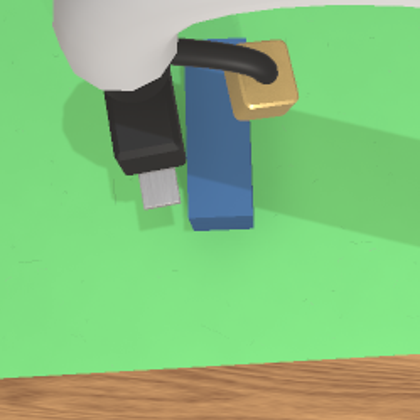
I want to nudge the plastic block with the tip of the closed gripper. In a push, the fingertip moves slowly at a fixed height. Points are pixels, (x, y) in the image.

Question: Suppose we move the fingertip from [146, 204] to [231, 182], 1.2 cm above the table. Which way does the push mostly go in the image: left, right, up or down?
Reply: right

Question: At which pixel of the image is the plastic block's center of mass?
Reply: [219, 135]

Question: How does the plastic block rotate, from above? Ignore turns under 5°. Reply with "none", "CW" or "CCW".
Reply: CCW
